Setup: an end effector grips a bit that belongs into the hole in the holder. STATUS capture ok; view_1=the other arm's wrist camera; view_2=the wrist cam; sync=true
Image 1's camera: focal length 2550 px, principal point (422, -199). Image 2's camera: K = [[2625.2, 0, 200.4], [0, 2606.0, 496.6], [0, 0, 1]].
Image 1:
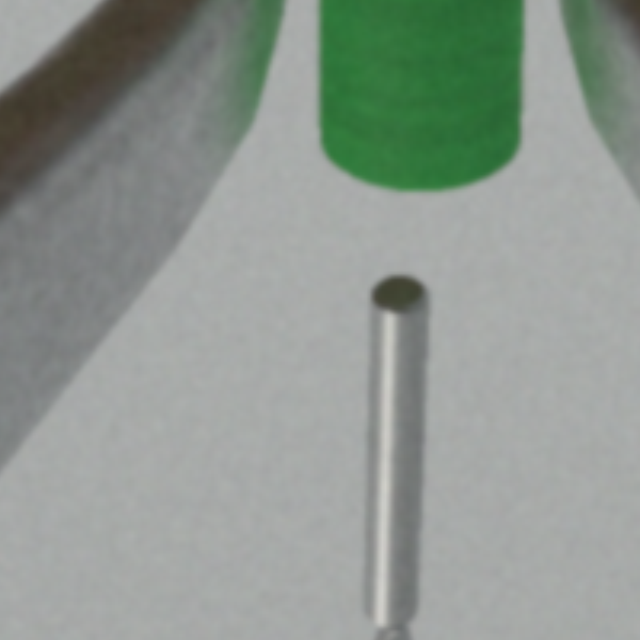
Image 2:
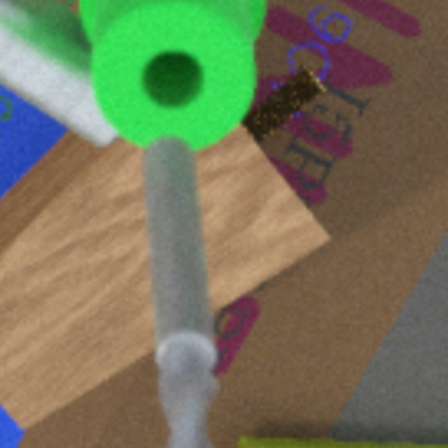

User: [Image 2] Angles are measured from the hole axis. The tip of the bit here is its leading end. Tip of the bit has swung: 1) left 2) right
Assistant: 1
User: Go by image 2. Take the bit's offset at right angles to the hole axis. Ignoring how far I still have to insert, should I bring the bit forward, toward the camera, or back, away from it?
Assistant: I should bring it forward.
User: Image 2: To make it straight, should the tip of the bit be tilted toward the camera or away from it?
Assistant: The tip should be tilted 3° away from the camera.
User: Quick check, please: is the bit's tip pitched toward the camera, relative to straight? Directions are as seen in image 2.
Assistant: Yes
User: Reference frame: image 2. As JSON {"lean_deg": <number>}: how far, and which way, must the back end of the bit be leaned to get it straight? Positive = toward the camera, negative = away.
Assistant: {"lean_deg": 3}
